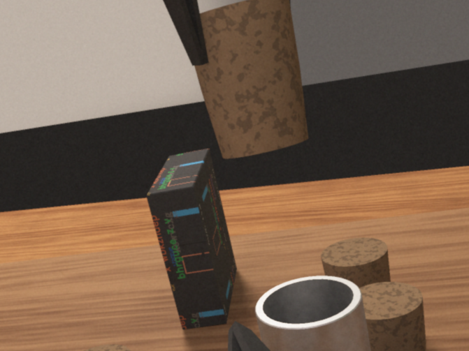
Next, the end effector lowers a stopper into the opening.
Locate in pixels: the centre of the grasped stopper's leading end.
(265, 147)
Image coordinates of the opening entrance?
(307, 300)
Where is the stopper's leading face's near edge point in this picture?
(265, 152)
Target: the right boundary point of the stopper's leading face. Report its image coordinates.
(308, 137)
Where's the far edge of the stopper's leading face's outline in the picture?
(264, 143)
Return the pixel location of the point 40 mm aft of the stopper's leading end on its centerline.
(238, 24)
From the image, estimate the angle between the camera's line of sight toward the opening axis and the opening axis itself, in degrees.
62 degrees
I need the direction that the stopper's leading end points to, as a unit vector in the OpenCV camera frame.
[0.23, 0.95, 0.20]
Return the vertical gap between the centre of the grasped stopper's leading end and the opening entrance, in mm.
60 mm
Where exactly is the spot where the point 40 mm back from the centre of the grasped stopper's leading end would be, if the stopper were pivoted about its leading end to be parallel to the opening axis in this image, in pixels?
(240, 24)
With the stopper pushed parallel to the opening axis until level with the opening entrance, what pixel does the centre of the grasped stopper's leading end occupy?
(297, 306)
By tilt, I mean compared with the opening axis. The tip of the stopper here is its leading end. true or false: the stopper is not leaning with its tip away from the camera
true
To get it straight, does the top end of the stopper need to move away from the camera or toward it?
Toward
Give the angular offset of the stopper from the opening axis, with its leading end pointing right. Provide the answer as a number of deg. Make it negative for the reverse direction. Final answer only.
1
